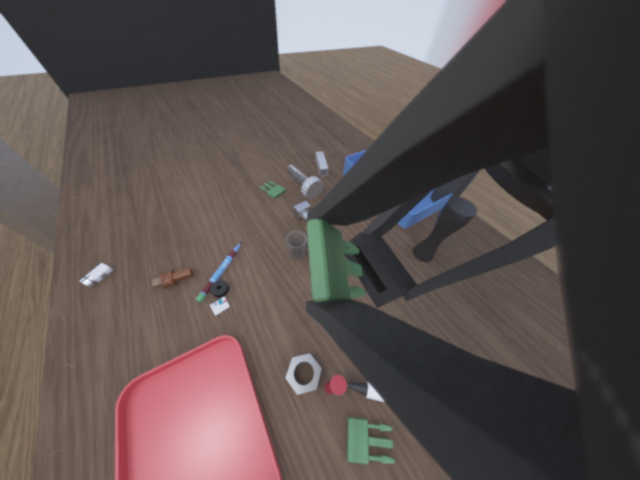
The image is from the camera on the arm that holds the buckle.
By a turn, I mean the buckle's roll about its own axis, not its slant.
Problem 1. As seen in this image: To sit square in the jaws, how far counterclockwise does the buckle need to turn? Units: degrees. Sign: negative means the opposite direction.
-12
